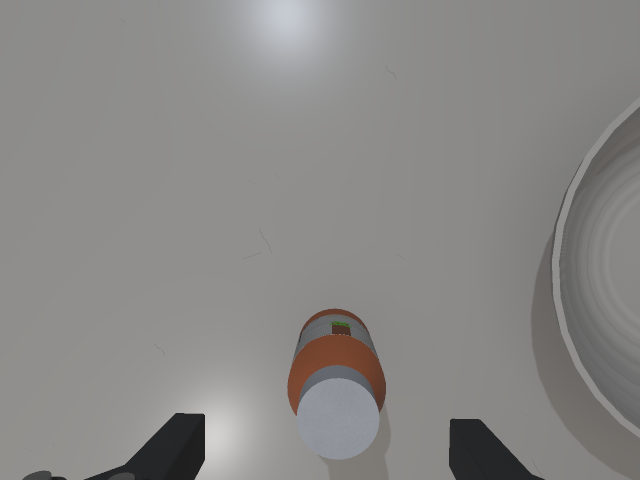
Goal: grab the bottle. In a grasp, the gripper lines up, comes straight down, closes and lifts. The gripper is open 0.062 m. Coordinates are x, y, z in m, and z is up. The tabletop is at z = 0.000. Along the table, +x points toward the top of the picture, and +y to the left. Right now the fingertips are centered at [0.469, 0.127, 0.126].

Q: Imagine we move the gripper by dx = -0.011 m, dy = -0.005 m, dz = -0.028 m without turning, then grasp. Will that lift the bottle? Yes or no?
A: No

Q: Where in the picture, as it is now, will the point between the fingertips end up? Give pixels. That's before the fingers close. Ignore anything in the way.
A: [343, 431]
